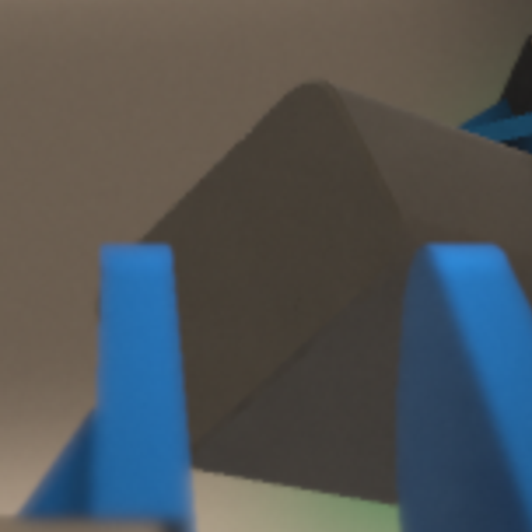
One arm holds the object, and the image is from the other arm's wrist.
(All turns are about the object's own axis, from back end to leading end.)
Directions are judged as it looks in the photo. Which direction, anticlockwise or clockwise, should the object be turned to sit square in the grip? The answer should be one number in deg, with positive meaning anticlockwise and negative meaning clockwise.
-6
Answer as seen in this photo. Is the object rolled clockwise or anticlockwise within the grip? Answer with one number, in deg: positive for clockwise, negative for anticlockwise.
-6
